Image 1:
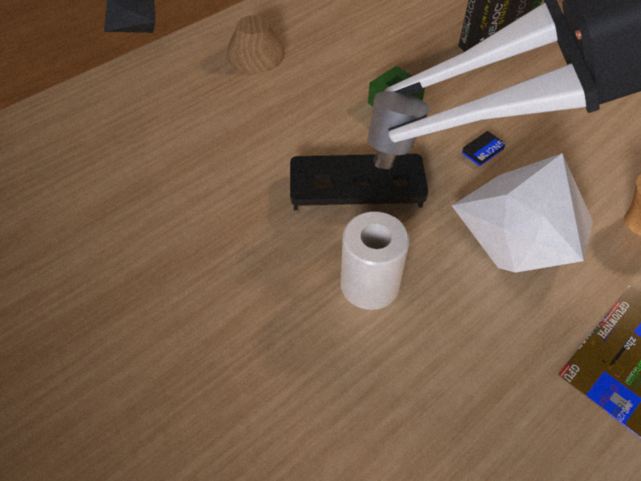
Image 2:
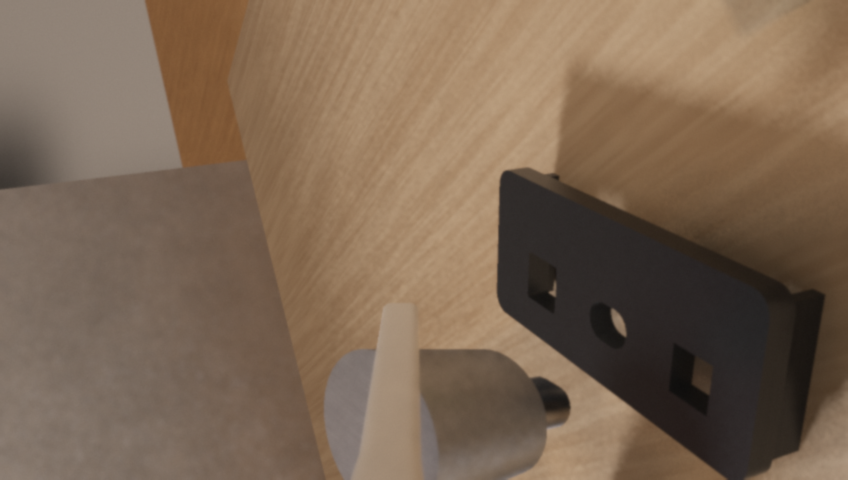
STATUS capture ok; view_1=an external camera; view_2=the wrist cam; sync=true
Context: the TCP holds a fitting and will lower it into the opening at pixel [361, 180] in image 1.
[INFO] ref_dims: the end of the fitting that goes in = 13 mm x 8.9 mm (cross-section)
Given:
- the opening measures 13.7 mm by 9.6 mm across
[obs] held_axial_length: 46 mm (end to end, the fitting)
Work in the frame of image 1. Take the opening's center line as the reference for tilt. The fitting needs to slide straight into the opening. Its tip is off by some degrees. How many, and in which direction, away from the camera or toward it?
15 degrees, toward the camera.
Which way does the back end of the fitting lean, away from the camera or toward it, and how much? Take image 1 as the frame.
Away from the camera, 15 degrees.
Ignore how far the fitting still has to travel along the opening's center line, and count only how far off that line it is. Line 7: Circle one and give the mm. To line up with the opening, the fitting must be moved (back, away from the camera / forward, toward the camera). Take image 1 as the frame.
Back, away from the camera, 5.6 mm
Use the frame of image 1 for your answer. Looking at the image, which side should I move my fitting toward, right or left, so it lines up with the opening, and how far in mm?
Left, 12.9 mm
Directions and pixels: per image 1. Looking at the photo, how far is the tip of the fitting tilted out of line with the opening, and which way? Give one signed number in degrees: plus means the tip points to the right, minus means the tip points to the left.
-10°
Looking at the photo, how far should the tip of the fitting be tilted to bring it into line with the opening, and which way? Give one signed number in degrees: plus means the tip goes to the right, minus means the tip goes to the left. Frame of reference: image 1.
10°
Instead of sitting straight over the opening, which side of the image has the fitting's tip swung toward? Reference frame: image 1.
Left
